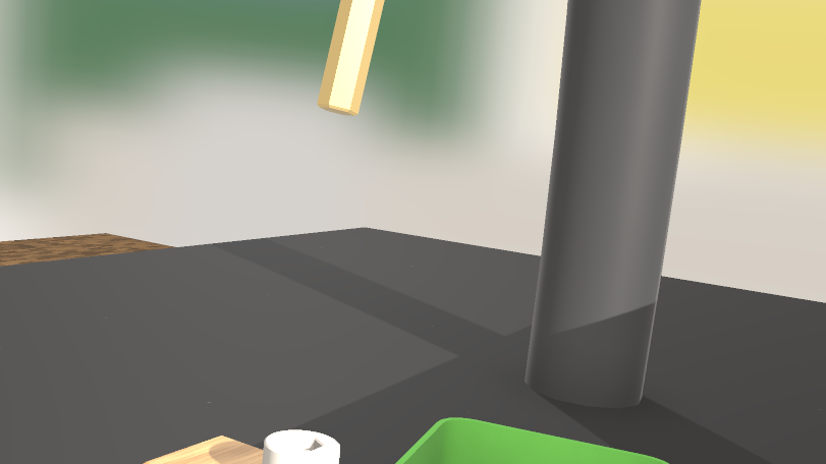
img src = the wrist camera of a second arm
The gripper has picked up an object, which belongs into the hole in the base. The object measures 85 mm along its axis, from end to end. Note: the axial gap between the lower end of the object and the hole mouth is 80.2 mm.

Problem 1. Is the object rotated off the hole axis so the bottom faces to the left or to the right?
left

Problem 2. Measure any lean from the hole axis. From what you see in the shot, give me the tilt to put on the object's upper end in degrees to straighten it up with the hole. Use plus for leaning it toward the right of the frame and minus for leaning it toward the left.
-8°

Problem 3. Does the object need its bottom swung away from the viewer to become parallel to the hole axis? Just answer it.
yes

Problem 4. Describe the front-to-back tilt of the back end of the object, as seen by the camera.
Leaning away from the camera

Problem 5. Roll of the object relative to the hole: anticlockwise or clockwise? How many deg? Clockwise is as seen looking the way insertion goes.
anticlockwise, 9°

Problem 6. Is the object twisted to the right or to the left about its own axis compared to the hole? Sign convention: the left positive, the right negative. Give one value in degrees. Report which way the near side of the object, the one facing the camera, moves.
-9
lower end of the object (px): [337, 111]
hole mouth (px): [302, 442]
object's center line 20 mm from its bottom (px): [356, 24]
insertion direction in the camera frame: [-0.10, 0.98, 0.19]
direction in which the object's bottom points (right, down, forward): [-0.23, 0.97, 0.07]
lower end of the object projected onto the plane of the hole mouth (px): [306, 442]
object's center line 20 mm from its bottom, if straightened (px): [345, 21]
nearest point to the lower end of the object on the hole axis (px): [333, 111]
